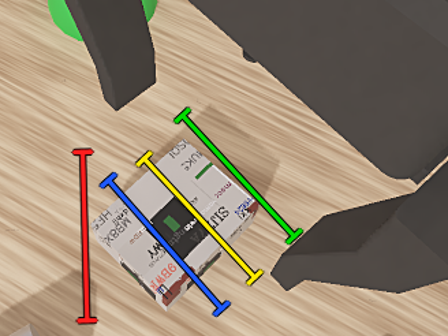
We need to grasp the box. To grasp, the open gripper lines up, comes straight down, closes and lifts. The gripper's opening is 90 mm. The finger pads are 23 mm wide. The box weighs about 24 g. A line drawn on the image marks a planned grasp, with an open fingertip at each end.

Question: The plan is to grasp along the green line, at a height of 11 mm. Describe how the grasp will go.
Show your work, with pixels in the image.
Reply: Open fingertips: (182, 115) and (294, 236)
Way in: clear.
The fingers overlap it by 17 mm from their tips.
They only catch its edge, so the first finger pushes it aside.
Answer: A finger catches its edge, and pushes it aside.
